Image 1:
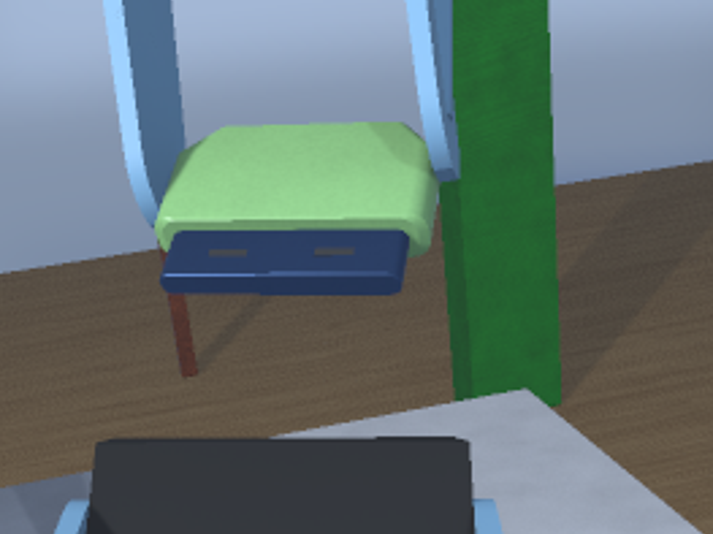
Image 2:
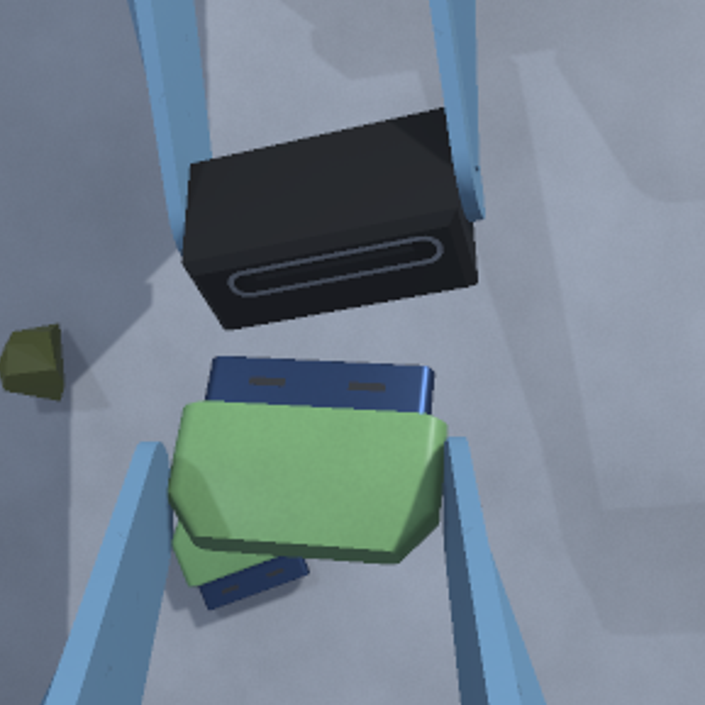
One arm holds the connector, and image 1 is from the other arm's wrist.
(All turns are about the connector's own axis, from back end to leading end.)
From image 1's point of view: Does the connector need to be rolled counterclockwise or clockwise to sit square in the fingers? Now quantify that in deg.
Counterclockwise, 6°

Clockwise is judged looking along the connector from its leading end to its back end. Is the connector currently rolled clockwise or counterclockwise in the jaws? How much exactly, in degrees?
Clockwise, 6°

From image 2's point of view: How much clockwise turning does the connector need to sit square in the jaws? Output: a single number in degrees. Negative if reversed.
6

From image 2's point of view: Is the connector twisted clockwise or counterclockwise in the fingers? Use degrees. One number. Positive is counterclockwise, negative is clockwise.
6
